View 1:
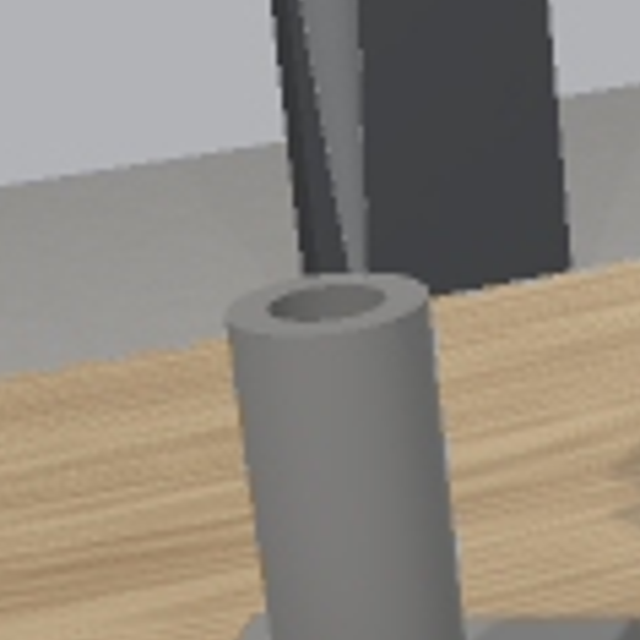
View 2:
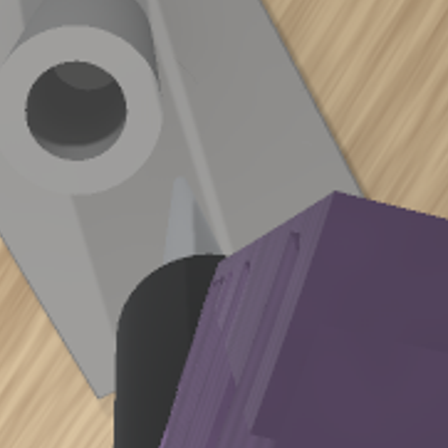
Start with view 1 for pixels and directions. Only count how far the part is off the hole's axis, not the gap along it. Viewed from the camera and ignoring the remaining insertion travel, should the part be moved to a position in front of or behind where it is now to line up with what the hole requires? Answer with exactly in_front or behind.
behind
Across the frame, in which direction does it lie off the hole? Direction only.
right
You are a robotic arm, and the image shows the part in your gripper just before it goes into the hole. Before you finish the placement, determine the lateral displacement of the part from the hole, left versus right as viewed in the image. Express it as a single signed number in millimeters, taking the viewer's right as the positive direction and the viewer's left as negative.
+3.8 mm
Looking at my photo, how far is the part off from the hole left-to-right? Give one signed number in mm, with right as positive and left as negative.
+3.8 mm
